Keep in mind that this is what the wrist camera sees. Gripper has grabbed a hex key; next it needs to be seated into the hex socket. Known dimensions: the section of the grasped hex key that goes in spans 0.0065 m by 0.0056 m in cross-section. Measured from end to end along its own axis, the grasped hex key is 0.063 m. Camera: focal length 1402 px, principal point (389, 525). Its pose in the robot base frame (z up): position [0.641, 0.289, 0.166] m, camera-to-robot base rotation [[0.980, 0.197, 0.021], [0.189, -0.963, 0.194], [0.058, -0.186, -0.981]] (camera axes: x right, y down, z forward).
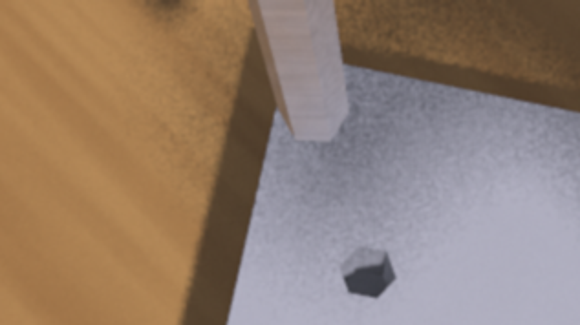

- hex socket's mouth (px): (367, 272)
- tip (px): (314, 112)
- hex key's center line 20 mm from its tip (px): (295, 22)
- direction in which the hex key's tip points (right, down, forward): [0.02, 0.06, 1.00]
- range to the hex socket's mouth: 16.4 cm
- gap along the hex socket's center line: 33 mm
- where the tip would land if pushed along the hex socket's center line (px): (312, 247)

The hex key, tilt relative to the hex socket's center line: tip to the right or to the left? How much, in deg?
right, 4°

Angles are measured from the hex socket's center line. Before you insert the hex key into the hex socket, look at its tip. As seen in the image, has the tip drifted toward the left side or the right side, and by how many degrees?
The right side, 4 degrees

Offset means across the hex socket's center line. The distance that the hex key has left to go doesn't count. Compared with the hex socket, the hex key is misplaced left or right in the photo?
Left

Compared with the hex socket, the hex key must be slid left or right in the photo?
Right

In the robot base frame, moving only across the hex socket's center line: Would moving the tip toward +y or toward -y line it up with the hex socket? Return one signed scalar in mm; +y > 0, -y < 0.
-2

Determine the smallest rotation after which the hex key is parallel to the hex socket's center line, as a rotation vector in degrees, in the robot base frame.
[-8, 3, 0]

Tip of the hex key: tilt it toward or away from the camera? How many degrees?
Toward, 8°

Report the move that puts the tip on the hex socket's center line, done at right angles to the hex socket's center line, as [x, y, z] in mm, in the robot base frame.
[6.8, -1.6, 0.0]

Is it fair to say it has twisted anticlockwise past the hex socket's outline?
Yes

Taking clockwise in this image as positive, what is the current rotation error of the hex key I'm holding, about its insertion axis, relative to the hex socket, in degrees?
-10°

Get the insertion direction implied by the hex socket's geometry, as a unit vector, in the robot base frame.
[0.00, 0.00, -1.00]

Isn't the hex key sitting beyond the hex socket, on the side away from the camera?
Yes

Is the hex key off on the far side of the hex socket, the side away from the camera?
Yes
